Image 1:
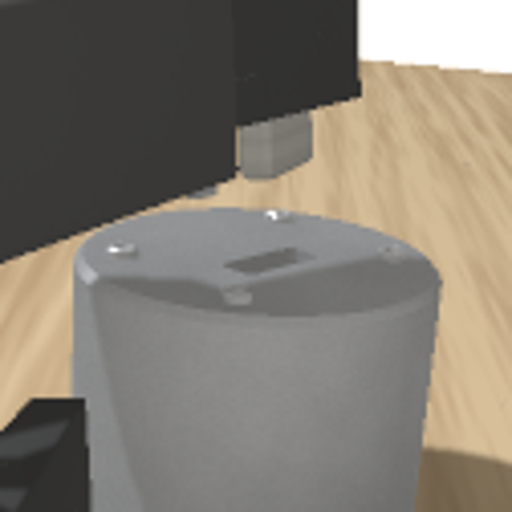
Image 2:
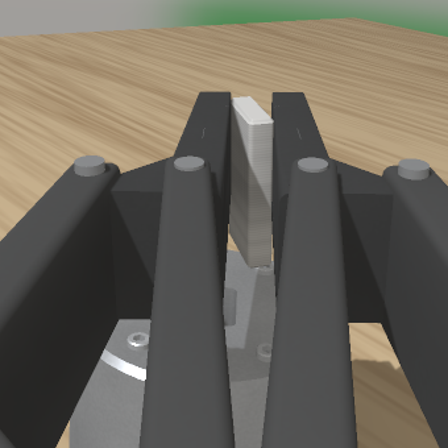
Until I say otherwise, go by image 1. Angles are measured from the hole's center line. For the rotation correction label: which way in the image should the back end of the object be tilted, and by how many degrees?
Right, 6.1°

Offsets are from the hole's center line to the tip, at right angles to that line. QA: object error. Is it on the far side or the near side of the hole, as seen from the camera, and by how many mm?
Near side, 7.4 mm

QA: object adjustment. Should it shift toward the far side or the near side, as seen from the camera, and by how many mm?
Far side, 7.4 mm
